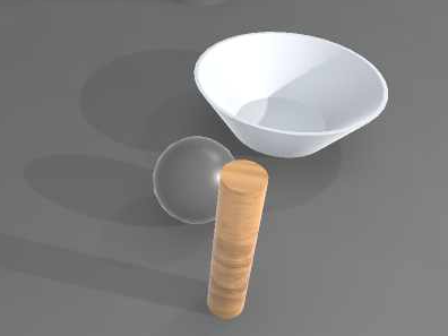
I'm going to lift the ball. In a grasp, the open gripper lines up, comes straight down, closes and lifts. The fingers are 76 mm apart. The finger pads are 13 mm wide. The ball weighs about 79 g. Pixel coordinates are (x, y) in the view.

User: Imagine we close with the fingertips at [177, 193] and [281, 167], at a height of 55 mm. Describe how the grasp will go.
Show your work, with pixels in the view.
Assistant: Way in: clear.
Between the pads: nothing. They close 3 mm to the side of it.
Answer: The fingers miss it, and close on air.
